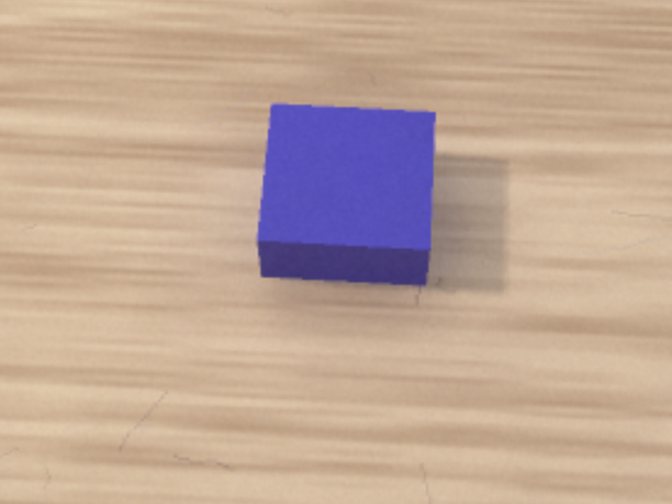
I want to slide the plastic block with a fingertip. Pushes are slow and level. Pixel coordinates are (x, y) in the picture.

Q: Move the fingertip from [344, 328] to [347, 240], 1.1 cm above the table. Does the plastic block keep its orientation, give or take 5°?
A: Yes.

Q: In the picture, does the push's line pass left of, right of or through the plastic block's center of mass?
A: Through it

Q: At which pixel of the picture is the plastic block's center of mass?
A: [348, 194]

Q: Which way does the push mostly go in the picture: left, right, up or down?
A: up
